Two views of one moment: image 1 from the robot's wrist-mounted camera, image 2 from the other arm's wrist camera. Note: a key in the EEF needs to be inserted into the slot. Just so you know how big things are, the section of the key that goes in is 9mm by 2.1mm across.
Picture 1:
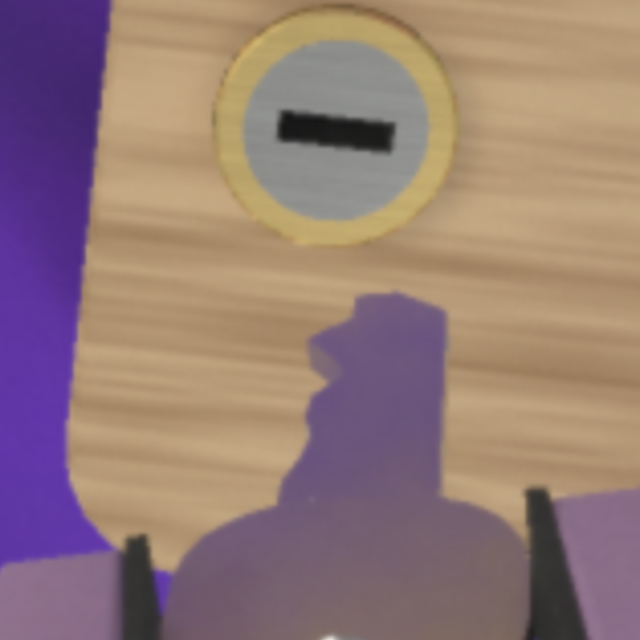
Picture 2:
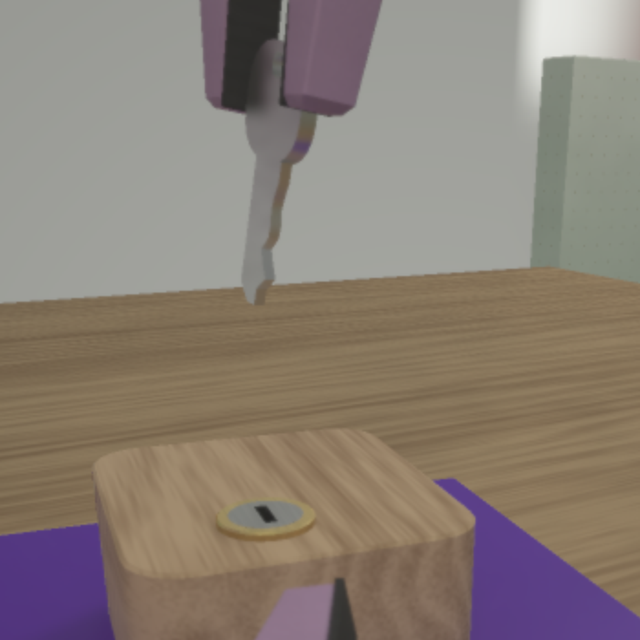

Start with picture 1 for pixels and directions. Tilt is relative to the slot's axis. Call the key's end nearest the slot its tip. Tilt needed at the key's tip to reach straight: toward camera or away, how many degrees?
Away, 7°
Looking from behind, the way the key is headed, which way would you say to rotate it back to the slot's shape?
Clockwise.
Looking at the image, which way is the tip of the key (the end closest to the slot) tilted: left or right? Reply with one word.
right
